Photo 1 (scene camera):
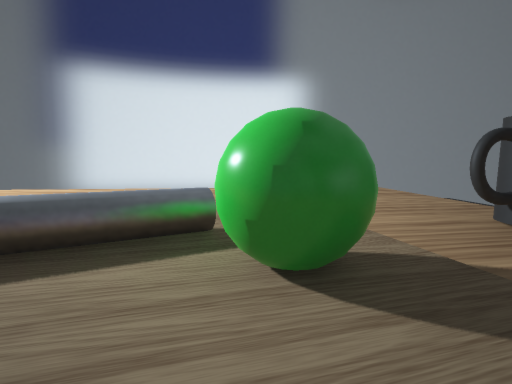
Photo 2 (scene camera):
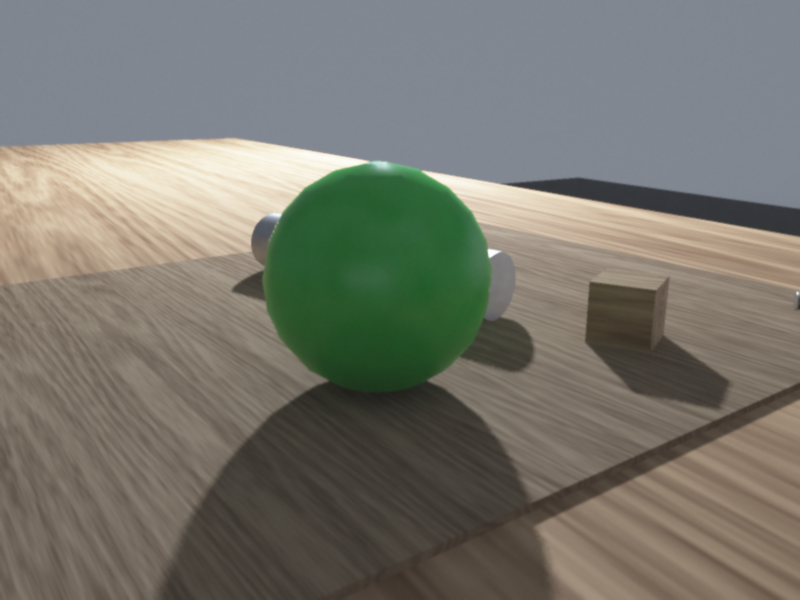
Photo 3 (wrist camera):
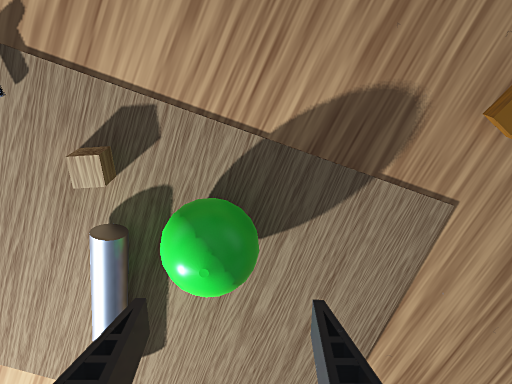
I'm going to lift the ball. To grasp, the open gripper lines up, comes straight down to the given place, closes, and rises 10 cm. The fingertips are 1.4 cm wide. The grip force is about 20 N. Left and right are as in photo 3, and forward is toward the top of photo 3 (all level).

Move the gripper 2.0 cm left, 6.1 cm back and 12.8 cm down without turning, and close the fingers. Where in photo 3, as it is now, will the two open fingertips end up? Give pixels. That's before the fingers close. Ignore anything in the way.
[176, 268] and [256, 269]

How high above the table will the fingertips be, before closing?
6.9 cm

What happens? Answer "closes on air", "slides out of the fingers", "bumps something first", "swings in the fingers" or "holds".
slides out of the fingers

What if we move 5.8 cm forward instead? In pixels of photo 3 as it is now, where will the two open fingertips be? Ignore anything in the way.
[128, 146] and [321, 147]

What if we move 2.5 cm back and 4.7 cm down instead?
[179, 295] and [297, 296]
